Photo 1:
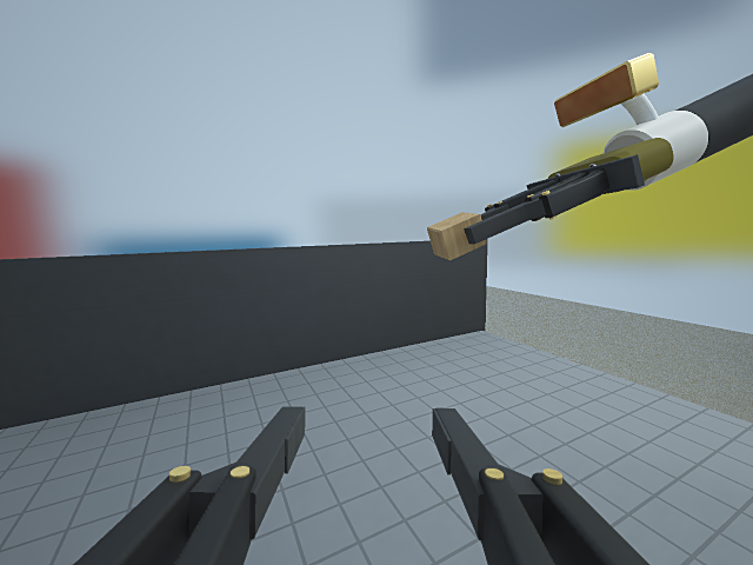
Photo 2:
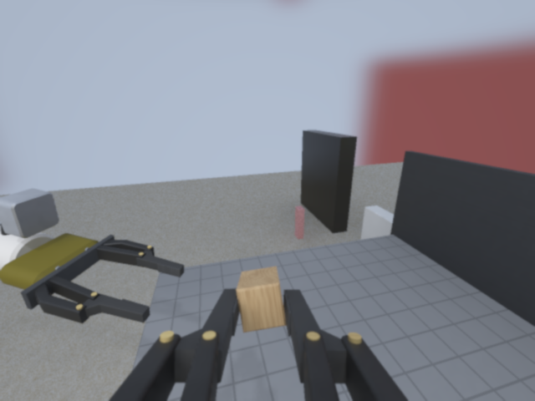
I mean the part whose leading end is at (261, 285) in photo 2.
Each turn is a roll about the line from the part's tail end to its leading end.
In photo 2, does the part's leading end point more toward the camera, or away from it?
Away

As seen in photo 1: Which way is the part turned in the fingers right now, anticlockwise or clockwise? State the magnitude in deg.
10° clockwise

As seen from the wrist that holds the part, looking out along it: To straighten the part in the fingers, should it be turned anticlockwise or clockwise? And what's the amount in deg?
10° clockwise

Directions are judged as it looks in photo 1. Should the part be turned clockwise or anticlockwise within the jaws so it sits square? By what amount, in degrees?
10° anticlockwise
